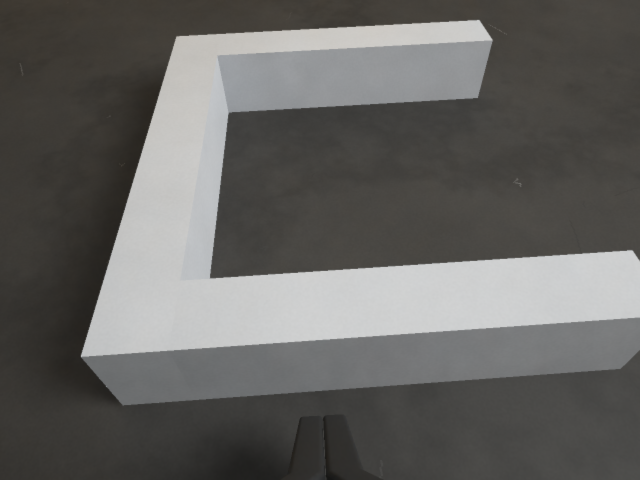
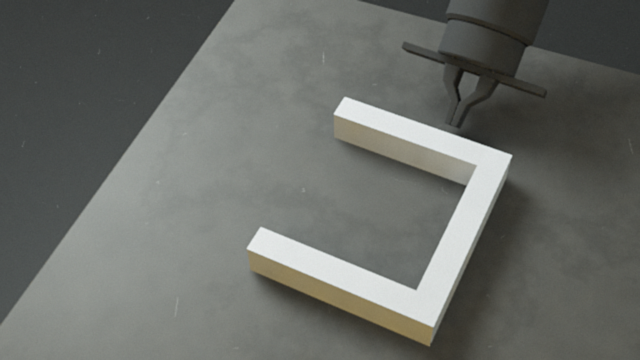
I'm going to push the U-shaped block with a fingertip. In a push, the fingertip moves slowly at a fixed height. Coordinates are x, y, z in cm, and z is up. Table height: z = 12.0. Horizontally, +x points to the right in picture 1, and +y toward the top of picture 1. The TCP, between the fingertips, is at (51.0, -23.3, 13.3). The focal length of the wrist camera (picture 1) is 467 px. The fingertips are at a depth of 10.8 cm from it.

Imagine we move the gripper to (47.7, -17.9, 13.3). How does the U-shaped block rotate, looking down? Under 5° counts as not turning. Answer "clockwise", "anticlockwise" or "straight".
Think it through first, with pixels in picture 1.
The push goes from (324, 457) to (216, 274).
In picture 1, it goes mostly up.
The center of mass is at (297, 166).
The push's line passes left of the center of mass.
Pushing up, left of the center of mass, turns it clockwise.
Answer: clockwise
